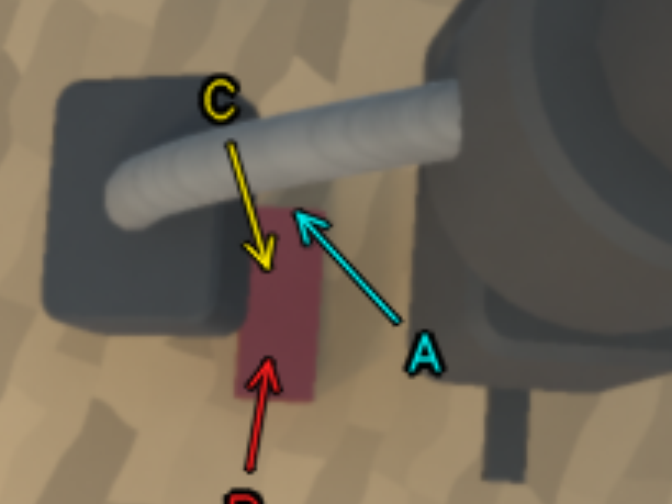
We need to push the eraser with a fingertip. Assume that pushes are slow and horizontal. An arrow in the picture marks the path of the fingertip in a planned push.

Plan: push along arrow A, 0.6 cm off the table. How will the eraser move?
It slides, and turns counterclockwise by about 20° (seen from above).
